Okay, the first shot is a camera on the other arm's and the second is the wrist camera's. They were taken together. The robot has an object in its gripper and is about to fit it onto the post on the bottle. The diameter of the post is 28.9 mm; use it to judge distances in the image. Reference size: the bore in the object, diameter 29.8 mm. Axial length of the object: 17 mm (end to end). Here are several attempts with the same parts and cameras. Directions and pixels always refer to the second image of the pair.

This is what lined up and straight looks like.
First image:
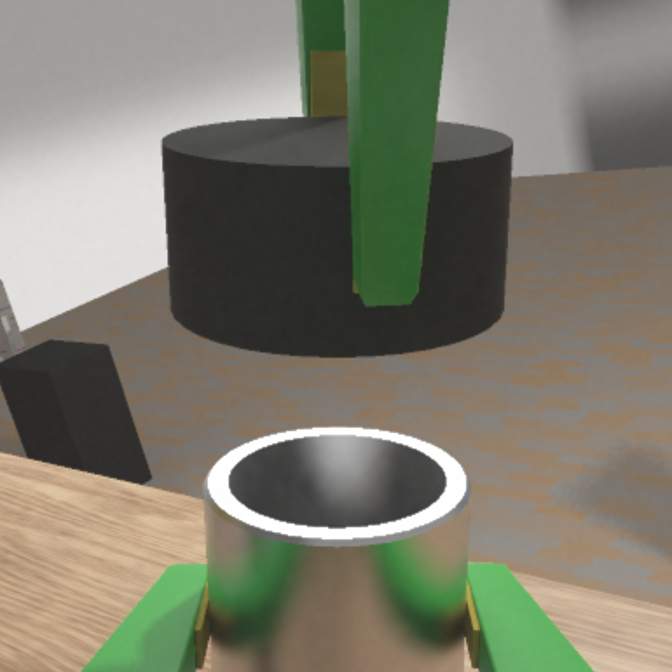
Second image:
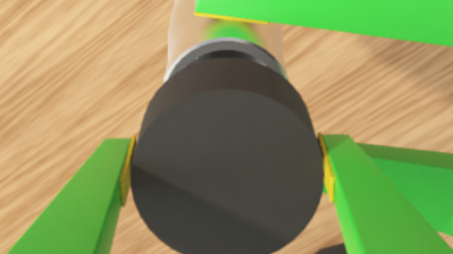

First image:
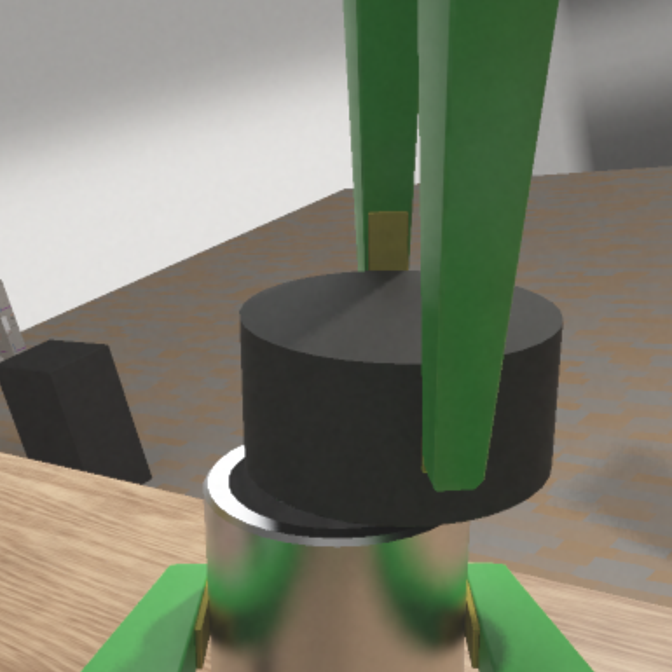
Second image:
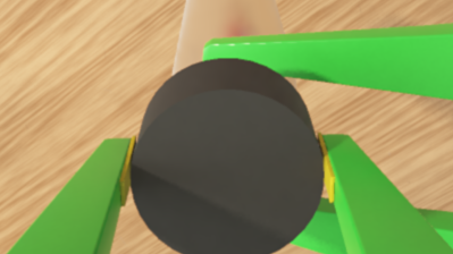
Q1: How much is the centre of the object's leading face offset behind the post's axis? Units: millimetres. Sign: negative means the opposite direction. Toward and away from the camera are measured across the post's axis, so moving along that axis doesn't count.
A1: -6.9

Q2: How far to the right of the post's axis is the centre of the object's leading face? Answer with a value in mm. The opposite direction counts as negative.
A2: -1.9

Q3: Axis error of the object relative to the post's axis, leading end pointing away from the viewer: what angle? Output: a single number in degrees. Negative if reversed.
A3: 0
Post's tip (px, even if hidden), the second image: (237, 167)
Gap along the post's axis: 1.1 mm

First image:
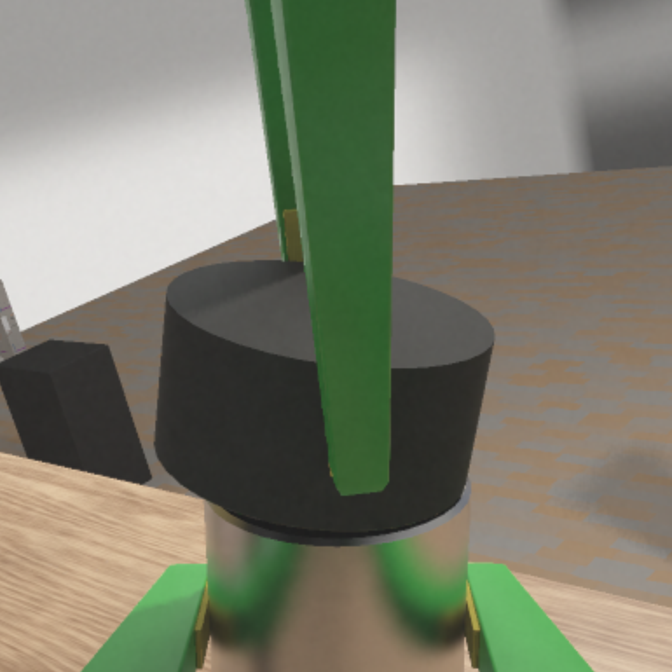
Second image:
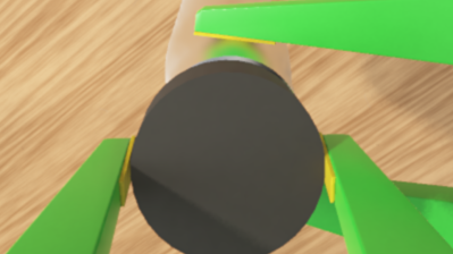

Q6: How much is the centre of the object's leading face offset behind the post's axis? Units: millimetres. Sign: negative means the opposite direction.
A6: 2.7

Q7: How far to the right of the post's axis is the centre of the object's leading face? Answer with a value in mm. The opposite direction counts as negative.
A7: -0.8

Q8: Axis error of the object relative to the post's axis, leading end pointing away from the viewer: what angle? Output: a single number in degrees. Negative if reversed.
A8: 8
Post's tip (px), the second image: (229, 127)
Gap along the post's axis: 2.4 mm
